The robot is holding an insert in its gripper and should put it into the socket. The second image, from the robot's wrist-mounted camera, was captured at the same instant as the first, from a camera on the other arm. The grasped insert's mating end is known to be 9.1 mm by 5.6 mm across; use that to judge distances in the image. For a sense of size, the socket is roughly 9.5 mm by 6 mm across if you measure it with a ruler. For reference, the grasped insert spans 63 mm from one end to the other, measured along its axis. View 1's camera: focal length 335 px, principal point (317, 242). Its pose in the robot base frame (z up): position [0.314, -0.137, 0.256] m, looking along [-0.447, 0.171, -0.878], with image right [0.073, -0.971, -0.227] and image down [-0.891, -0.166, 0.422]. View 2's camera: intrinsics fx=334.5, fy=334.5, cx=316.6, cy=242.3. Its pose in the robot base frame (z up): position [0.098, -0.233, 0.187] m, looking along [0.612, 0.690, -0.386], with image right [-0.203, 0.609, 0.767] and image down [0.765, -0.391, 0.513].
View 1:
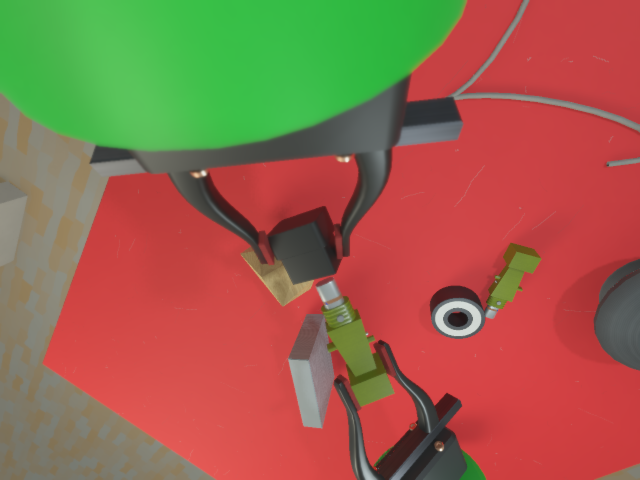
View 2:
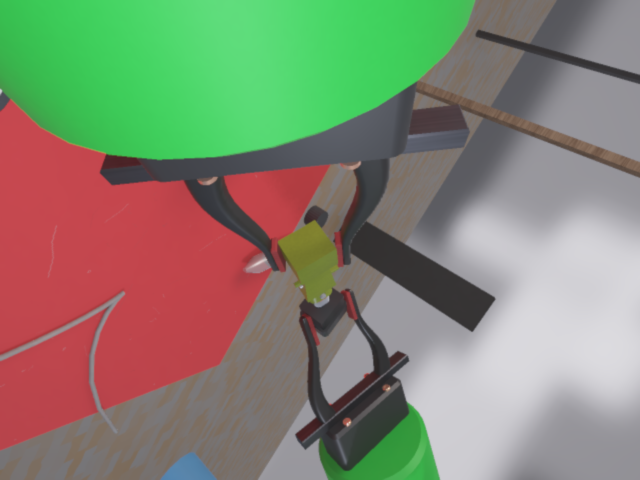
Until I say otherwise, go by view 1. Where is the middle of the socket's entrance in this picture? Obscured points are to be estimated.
(318, 269)
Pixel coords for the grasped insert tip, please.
(324, 281)
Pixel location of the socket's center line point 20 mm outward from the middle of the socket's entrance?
(335, 306)
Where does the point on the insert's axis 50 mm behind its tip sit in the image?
(364, 367)
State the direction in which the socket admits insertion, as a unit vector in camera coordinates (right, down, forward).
[-0.39, -0.87, -0.31]
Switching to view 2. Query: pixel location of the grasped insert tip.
(321, 300)
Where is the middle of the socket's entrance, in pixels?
(321, 301)
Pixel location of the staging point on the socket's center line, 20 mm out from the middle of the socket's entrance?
(317, 287)
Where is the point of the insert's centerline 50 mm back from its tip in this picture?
(310, 260)
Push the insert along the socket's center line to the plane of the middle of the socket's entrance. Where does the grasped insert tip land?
(322, 304)
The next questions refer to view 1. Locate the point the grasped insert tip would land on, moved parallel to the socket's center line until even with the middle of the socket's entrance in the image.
(319, 271)
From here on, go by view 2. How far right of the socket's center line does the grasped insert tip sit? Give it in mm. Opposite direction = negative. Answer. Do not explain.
0
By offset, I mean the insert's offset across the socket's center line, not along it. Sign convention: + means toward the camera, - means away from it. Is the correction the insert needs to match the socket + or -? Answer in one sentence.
The correction is -.
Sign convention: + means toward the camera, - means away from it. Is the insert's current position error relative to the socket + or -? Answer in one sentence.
The error is +.
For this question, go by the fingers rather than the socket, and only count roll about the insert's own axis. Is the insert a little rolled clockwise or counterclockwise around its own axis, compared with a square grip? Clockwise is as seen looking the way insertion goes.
Counterclockwise
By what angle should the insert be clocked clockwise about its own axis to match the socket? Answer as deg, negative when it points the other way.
-20
